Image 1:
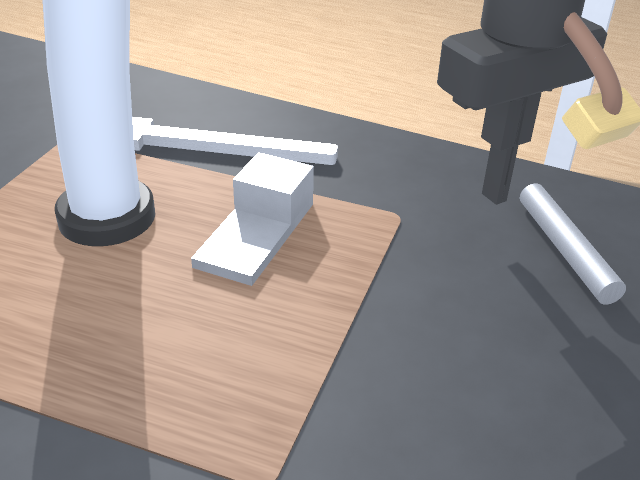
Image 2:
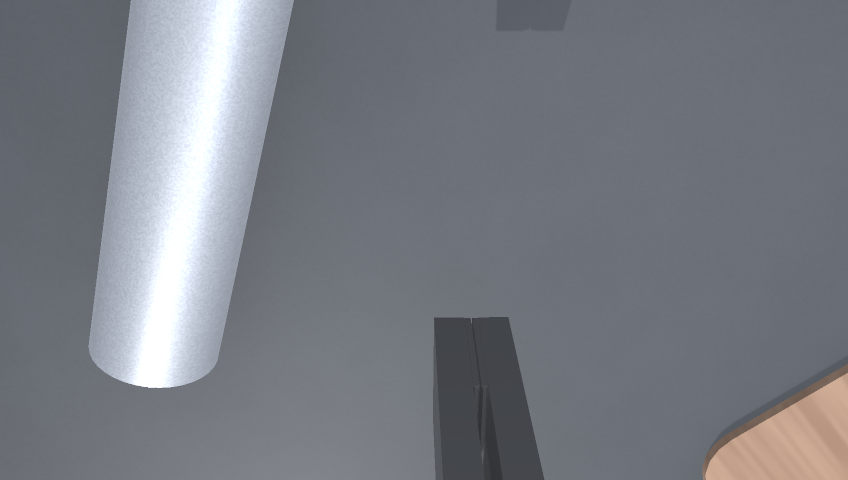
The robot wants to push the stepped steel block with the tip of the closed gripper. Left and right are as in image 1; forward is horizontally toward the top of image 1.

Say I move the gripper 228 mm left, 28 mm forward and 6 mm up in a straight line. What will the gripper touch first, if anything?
The stepped steel block
